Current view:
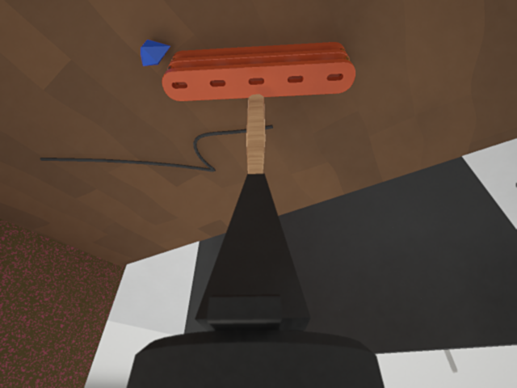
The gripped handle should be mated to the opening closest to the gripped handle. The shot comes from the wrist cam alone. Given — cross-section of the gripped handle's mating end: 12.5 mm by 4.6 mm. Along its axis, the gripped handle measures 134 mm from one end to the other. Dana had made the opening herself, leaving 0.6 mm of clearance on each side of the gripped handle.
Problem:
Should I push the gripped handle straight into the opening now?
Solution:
Yes. It's lined up and straight, so guide it straight in.

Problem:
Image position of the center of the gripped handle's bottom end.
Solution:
(256, 95)

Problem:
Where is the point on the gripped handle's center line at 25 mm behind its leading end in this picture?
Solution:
(256, 114)

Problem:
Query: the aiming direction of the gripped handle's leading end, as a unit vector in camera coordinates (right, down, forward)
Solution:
[0.00, -0.78, 0.63]

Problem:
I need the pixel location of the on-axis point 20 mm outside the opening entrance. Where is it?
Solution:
(256, 93)

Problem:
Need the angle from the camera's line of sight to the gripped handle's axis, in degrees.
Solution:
30°

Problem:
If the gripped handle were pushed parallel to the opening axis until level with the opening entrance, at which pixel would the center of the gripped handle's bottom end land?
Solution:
(256, 81)
